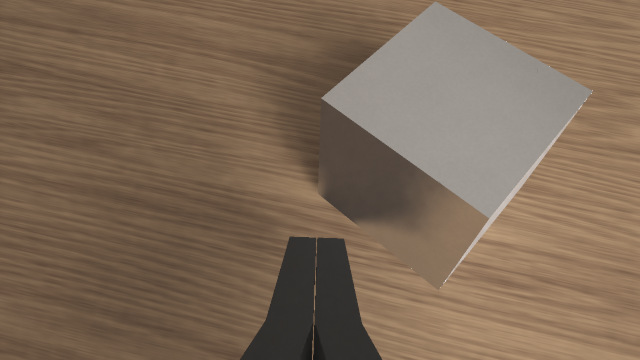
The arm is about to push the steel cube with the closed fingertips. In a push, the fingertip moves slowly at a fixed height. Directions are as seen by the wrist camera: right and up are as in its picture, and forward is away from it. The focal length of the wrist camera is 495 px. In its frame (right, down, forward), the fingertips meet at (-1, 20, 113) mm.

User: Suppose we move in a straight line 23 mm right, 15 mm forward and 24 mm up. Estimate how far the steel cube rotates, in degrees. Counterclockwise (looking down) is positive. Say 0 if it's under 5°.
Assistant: 0

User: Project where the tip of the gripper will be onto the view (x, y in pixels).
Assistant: (407, 165)

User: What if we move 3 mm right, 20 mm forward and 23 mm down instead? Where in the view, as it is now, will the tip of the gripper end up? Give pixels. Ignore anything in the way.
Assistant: (329, 340)

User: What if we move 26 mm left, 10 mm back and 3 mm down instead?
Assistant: (190, 291)
